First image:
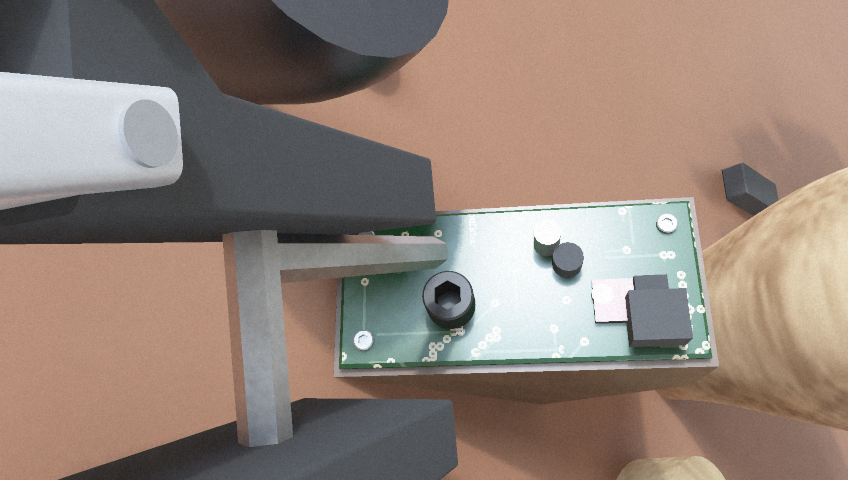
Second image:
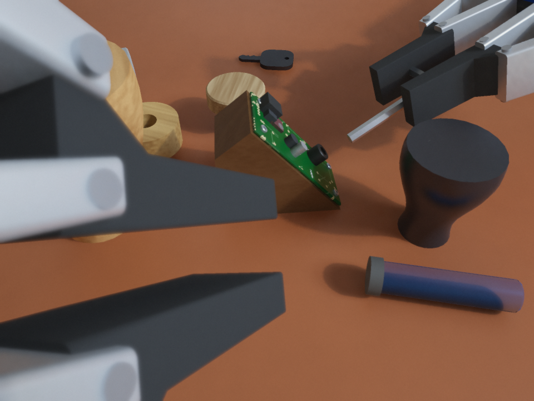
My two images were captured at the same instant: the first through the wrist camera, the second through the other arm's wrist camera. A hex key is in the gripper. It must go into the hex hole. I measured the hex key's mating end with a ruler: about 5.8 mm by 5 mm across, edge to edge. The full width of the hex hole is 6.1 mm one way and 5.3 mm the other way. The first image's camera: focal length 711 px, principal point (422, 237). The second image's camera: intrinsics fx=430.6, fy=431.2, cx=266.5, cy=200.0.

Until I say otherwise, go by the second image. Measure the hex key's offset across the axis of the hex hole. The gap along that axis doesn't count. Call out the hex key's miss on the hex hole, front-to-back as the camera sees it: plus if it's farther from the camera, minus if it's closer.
-2 mm
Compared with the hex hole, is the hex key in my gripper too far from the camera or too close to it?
It's too close to the camera.
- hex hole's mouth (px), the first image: (447, 294)
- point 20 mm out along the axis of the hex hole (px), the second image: (352, 131)
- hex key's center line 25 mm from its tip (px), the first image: (374, 254)
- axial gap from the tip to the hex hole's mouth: 0.017 m
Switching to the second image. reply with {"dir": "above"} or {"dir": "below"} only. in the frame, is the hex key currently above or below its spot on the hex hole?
{"dir": "below"}
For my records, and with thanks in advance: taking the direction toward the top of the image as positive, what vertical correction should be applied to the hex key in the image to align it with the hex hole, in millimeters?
+3 mm
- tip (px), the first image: (435, 252)
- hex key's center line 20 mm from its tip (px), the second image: (379, 118)
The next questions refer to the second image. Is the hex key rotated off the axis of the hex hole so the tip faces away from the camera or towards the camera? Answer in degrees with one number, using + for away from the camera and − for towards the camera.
-24.2
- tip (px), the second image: (349, 139)
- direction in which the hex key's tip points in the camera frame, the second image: [-0.83, 0.55, 0.02]
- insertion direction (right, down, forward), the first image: [0.13, 0.35, 0.93]
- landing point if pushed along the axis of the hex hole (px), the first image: (444, 279)
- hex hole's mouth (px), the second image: (323, 150)
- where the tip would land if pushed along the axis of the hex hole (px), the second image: (324, 155)
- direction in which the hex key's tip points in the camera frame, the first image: [0.37, 0.01, 0.93]
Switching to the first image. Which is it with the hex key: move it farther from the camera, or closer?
Move it closer to the camera, 3 mm.
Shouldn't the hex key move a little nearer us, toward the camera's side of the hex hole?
Yes
